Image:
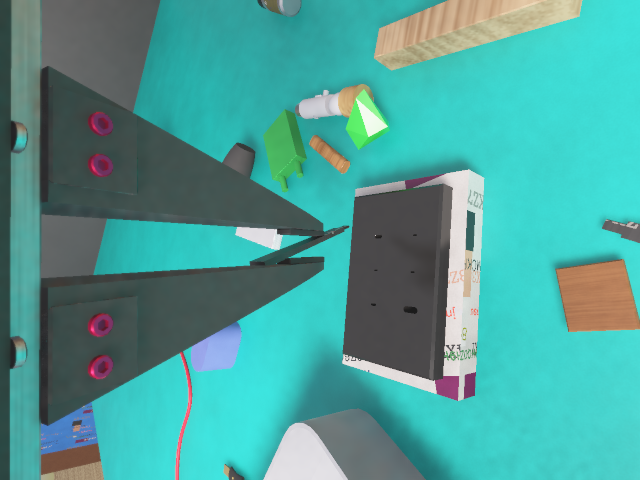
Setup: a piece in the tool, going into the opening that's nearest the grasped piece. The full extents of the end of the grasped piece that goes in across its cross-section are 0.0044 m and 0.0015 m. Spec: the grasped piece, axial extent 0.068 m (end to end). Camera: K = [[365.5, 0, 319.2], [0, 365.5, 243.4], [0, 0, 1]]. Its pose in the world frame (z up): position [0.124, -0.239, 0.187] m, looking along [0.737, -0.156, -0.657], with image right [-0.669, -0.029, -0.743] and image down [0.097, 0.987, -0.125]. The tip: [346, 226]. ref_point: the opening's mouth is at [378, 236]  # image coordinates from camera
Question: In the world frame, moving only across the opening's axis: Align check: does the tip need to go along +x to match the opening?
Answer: no

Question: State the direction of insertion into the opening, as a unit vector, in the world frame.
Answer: [0.00, 0.00, -1.00]

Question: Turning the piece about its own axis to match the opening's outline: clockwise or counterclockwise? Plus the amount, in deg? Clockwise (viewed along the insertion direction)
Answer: Unclear from this view: probably between 13° clockwise and 26° counterclockwise. A closer look or another angle would help.

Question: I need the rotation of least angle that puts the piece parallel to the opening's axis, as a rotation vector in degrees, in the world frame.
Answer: [23, 10, 0]

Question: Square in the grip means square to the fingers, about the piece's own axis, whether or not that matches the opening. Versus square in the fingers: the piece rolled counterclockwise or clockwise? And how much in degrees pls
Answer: Can't tell exactly from this view: somewhere between 7° clockwise and 32° counterclockwise. A closer look or another angle would help.

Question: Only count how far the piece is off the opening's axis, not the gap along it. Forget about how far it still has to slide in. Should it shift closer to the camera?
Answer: Yes

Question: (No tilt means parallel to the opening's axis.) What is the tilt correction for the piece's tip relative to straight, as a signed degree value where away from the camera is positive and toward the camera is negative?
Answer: -17°

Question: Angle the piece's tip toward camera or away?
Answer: toward

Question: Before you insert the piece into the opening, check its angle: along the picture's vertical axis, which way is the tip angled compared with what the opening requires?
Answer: Up

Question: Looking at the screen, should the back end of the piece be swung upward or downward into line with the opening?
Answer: upward
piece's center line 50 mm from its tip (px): [286, 252]
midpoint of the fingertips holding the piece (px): [318, 246]
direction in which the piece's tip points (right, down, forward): [0.57, -0.26, 0.78]
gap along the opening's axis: 21 mm
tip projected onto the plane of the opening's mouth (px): [371, 232]
